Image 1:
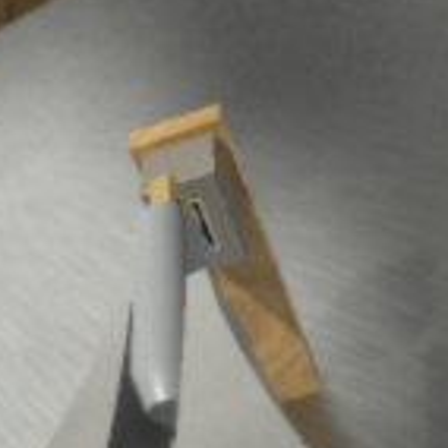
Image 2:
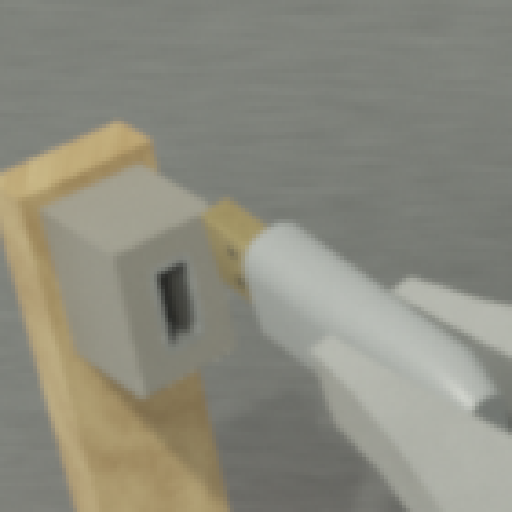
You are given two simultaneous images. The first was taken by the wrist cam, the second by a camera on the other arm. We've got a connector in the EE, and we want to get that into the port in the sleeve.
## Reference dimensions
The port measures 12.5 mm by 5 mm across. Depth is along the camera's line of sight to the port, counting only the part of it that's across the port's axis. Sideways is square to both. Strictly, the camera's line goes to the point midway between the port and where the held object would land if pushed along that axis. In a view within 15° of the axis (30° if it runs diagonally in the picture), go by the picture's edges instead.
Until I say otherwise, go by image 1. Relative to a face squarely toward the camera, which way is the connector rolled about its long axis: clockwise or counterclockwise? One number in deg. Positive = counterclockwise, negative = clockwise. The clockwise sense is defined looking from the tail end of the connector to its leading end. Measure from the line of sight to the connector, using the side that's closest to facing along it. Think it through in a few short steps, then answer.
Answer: Across its leading end, its midline runs from (164, 203) to (185, 194)
Square to the camera, that would run from (163, 199) to (187, 198)
So it's rolled about 28° counterclockwise
Answer: 28

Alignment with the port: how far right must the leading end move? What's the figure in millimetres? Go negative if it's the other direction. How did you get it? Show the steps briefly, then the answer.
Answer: Leading end at (175, 199), port at (196, 228)
Gap along the axis ≈ 13.5 mm
Pushed straight in, it lands at (176, 165)
Its miss has a component of 20.3 px left
Scale that way ≈ 4.75 px/mm
Offset = 20.3 / 4.75 = 4.3 mm
Answer: 4.3

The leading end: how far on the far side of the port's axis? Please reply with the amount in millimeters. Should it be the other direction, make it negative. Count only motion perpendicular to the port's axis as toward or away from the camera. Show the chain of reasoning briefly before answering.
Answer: Image 1: leading end at (175, 199), port at (196, 228)
Image 2: leading end at (223, 238), port at (177, 304)
Let g be the gap along the axis, d the offset away from image 1's camera, and s the offset to the right in image 1
s ≈ -4.3 mm
In image 1 it looks -5.6 mm out along the axis: 0.54 g + 0.84 d + 0.02 s = -5.6
In image 2 it looks -10.6 mm across the axis (down is positive): 0.85 d - 0.53 s = -10.6
Solving: g = 13.4 mm, d = -15.2 mm
Answer: -15.2

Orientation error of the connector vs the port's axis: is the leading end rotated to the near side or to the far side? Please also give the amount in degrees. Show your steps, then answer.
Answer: If it were straight, the connector would be seen about 31° from end-on
It's seen about 36° from end-on
Its tail end leans 36 - 31 = 5° to the far side, so its leading end points to the near side
Answer: 5° to the near side

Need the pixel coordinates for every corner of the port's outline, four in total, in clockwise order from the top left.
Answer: (175, 208), (197, 201), (216, 247), (195, 254)

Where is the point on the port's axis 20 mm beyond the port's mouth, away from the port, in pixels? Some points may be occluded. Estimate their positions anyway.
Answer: (196, 284)

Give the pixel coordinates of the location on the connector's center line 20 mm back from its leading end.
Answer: (177, 268)

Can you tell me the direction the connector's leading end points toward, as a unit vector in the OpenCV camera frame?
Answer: [-0.02, -0.52, 0.86]

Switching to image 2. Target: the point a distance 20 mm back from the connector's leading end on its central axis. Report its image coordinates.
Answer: (317, 308)

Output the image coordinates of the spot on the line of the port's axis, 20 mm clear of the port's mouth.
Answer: (262, 359)

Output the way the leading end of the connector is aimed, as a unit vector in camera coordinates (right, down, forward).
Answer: [-0.70, -0.51, 0.50]

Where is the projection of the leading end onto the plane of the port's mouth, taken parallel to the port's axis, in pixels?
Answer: (165, 203)
